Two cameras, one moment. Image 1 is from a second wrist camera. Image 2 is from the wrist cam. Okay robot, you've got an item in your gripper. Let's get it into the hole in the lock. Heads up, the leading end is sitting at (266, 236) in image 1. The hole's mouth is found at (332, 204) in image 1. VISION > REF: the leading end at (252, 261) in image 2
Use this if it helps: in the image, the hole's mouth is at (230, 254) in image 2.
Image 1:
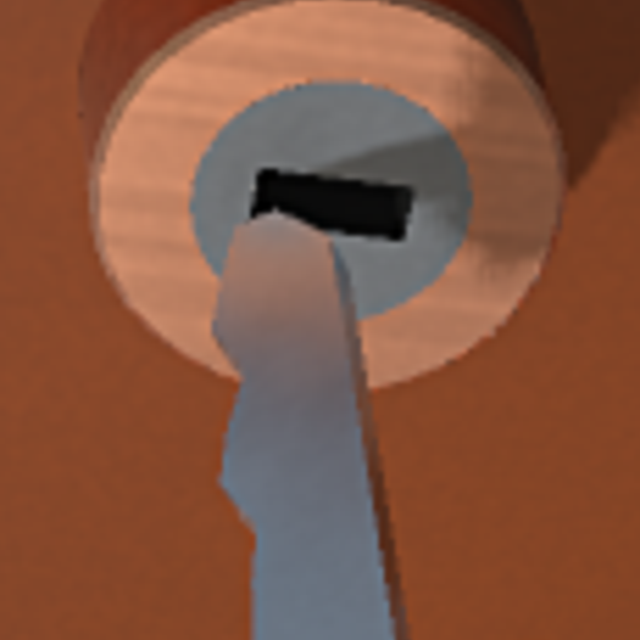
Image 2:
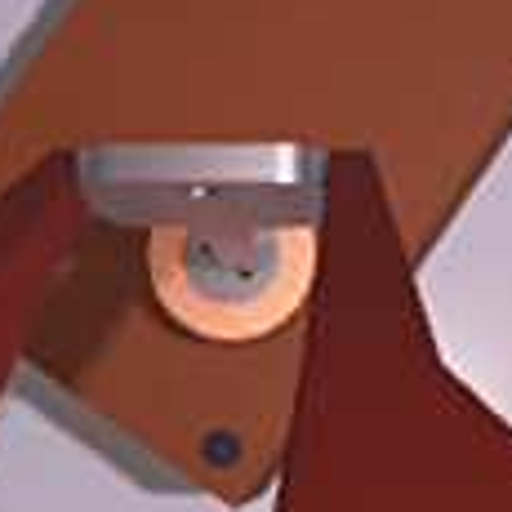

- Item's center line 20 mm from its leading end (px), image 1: (311, 553)
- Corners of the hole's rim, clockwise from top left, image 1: (258, 166), (416, 187), (403, 241), (248, 222)
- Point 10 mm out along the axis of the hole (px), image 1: (357, 341)
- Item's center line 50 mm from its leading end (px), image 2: (198, 169)
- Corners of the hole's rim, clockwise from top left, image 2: (214, 229), (260, 261), (247, 280), (201, 248)
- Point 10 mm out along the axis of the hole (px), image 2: (218, 245)
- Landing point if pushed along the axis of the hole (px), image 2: (254, 263)
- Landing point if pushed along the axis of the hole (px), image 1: (261, 210)
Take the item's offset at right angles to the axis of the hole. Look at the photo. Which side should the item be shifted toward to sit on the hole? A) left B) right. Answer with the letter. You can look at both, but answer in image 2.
A
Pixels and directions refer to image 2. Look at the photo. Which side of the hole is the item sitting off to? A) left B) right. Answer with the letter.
B
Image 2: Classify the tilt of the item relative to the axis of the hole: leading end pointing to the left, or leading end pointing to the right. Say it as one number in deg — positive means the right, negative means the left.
-2
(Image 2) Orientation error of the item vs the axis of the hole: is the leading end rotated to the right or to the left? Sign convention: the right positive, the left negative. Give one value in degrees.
-2
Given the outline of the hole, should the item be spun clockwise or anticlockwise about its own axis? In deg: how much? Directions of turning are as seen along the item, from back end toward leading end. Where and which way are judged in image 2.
Clockwise, 34°
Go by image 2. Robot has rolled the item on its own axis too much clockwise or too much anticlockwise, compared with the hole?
anticlockwise
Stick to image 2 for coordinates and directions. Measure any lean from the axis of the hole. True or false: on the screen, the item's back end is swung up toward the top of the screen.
True
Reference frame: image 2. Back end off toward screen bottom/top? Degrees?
Toward screen top, 3°
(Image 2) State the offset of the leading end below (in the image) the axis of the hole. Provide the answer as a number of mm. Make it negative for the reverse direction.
1.1
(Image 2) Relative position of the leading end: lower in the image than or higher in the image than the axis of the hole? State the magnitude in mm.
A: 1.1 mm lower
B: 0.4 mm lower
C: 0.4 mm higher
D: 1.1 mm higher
A
